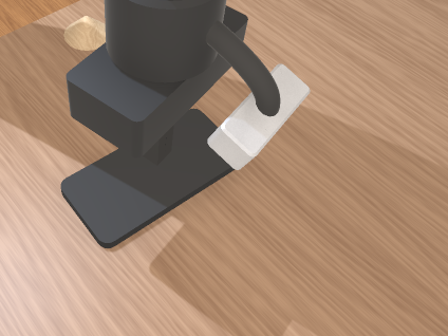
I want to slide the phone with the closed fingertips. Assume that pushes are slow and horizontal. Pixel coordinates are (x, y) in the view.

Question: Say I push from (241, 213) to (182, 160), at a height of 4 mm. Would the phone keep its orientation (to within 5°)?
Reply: No
